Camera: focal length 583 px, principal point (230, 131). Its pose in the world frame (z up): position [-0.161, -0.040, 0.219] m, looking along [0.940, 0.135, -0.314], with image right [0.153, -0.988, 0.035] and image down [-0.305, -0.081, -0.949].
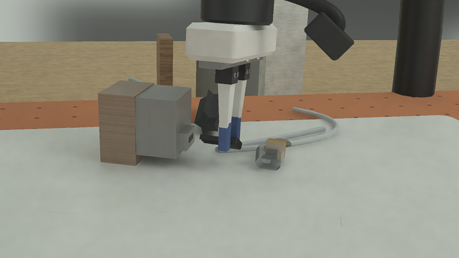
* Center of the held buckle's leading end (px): (202, 138)
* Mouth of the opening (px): (190, 138)
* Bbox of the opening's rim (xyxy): [188, 133, 193, 143]
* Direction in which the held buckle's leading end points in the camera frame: [-0.94, -0.12, 0.31]
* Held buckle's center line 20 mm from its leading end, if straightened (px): (221, 140)
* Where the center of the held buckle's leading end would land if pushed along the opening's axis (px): (191, 137)
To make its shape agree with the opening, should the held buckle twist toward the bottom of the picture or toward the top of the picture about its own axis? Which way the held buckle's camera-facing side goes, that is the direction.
Down
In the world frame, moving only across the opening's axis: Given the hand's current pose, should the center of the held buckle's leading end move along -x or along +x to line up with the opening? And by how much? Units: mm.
Can't tell exactly from this view: somewhere between 5.0 mm -x and 6.0 mm +x. A closer look or another angle would help.
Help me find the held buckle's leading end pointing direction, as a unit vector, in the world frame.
[0.18, 0.98, -0.01]
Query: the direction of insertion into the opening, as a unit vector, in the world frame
[0.05, 1.00, 0.00]
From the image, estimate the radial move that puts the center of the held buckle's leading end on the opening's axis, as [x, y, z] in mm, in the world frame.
[-2.3, 0.1, 0.2]
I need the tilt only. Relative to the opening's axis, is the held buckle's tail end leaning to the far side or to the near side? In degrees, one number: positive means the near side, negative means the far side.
+8
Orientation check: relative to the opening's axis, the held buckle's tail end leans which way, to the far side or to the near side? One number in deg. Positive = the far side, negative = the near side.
-8
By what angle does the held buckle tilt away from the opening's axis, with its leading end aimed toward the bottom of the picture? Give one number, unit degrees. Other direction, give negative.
-2
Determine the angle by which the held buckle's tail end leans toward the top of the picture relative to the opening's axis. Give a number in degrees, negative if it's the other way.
-2
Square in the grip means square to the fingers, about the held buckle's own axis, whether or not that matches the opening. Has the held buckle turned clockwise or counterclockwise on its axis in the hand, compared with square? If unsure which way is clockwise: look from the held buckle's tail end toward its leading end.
Clockwise
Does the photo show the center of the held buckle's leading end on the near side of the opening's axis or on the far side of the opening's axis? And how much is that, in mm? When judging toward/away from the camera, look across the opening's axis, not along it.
Can't tell exactly from this view: somewhere between 3.0 mm to the near side and 15.0 mm to the far side. A closer look or another angle would help.
